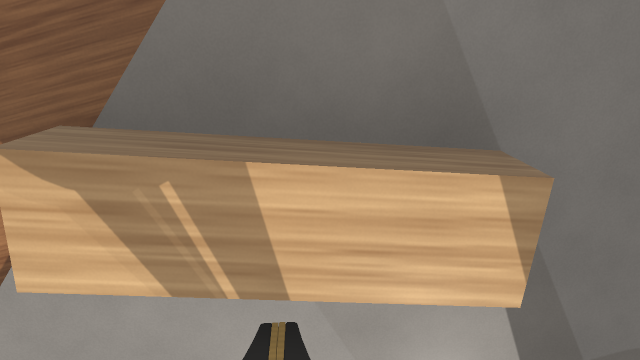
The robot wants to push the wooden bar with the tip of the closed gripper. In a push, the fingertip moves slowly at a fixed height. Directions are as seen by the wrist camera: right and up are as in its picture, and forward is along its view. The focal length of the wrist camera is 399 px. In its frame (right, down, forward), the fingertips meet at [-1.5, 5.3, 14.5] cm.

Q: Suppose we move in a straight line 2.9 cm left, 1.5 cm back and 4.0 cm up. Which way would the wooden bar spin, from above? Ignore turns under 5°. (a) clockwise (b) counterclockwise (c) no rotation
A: a
